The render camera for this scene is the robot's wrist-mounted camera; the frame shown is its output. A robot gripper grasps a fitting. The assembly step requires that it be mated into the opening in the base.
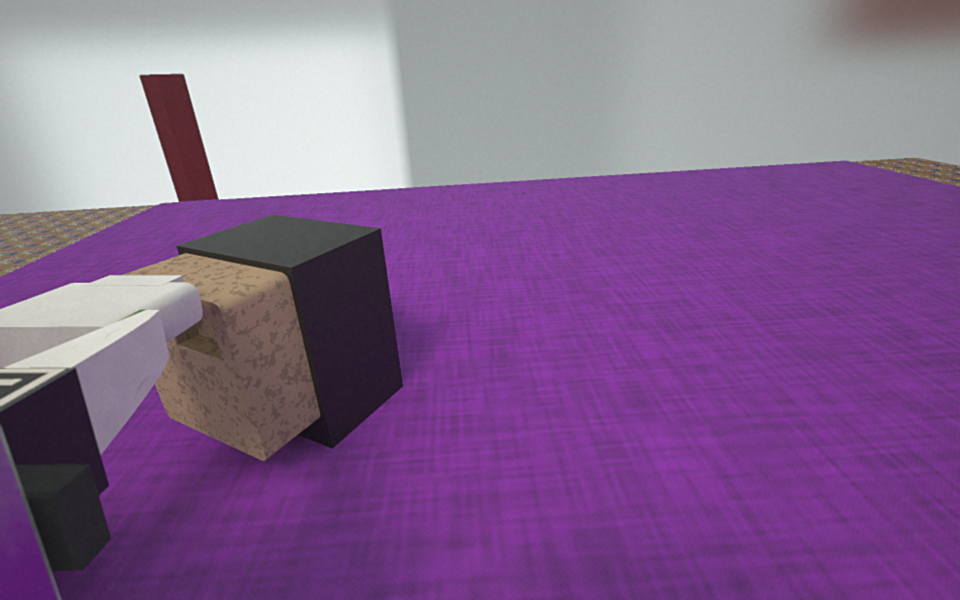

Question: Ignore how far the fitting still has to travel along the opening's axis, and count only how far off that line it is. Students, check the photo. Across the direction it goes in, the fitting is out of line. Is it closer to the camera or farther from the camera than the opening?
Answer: Closer

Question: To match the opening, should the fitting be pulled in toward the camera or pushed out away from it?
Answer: Pushed out

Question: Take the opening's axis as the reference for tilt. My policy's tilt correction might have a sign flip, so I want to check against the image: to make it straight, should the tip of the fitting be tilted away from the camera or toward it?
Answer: The tip should be tilted toward the camera.

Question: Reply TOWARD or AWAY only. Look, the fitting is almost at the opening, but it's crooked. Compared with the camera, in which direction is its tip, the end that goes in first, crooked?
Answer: AWAY
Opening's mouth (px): (192, 332)
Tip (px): (152, 294)
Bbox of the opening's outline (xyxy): [162, 305, 222, 360]
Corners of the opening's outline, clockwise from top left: (162, 305), (208, 318), (222, 360), (177, 345)
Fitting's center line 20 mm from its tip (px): (106, 317)
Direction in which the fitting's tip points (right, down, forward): [-0.02, -0.31, 0.95]
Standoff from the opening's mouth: 0.007 m
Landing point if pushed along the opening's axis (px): (176, 285)
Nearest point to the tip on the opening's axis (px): (170, 342)
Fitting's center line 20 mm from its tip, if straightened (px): (79, 322)
